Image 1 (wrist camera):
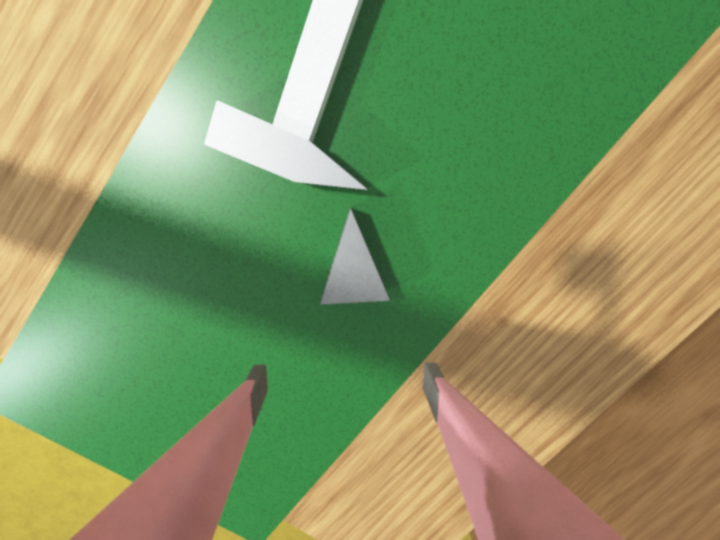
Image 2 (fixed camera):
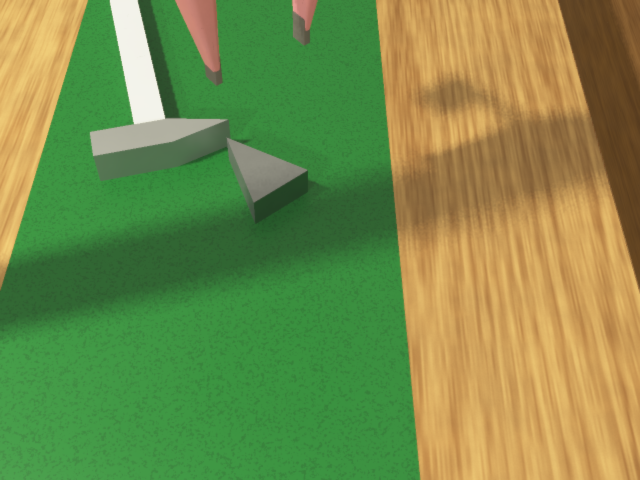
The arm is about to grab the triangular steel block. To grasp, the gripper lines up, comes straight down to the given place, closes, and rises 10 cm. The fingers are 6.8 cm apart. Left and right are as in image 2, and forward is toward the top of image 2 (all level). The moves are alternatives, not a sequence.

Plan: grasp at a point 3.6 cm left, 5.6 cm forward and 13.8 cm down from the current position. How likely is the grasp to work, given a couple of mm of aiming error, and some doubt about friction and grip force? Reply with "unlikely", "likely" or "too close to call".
too close to call

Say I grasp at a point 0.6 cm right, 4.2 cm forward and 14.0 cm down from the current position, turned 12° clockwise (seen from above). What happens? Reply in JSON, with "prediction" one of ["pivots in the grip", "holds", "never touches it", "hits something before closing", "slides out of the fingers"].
{"prediction": "hits something before closing"}

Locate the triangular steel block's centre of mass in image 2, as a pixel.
(263, 180)

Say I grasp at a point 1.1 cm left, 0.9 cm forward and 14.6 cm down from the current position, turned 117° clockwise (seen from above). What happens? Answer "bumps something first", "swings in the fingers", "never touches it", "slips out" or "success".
bumps something first

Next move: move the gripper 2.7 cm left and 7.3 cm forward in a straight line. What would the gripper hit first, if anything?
Nothing

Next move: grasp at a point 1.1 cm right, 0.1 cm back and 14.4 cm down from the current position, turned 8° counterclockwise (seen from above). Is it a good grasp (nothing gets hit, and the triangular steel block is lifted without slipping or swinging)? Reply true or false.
true

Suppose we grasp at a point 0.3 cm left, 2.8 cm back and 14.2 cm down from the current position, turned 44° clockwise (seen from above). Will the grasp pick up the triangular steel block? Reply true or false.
false

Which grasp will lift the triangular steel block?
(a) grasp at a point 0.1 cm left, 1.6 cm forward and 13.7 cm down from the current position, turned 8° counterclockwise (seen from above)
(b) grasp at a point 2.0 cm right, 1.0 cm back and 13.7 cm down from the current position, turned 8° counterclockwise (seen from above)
(a)

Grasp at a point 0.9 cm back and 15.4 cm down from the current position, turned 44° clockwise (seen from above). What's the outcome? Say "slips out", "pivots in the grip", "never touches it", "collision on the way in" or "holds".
collision on the way in
